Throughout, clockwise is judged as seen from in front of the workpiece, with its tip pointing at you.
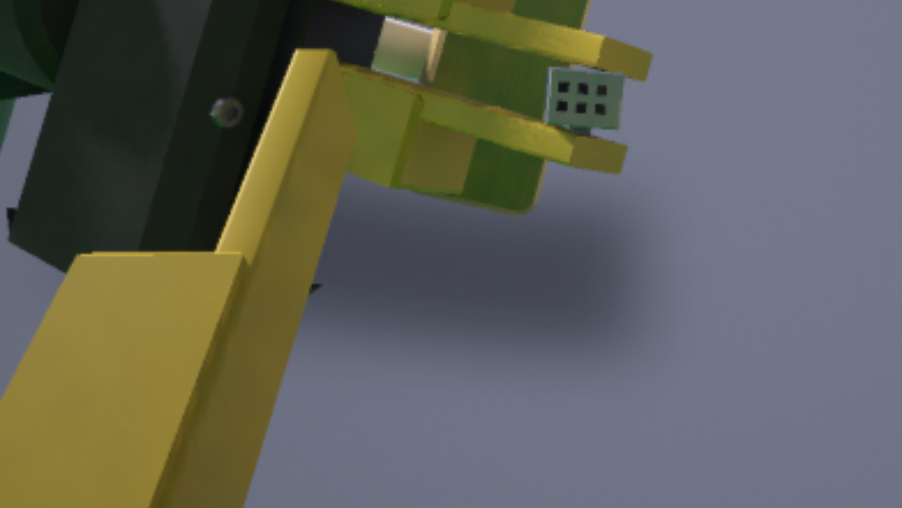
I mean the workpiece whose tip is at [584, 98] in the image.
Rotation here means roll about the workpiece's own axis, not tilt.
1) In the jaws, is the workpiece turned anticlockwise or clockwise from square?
anticlockwise

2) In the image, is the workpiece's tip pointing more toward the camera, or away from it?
toward

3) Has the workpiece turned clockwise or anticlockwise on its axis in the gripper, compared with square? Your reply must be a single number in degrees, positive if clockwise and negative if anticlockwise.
-10
